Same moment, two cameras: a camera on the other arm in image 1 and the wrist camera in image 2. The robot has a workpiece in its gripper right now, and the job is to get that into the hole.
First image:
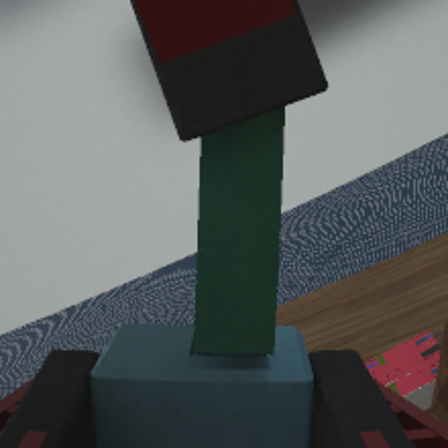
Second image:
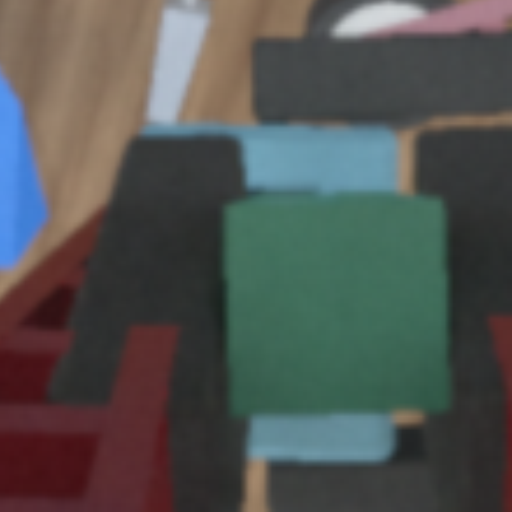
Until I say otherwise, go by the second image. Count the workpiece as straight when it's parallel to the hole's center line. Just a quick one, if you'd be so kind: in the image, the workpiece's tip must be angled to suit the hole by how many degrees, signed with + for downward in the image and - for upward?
-2°

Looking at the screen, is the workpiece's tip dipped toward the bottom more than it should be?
Yes

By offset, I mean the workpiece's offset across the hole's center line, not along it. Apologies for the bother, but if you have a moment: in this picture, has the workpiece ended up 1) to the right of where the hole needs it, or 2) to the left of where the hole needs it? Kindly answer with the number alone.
1

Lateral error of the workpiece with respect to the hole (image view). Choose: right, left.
Right
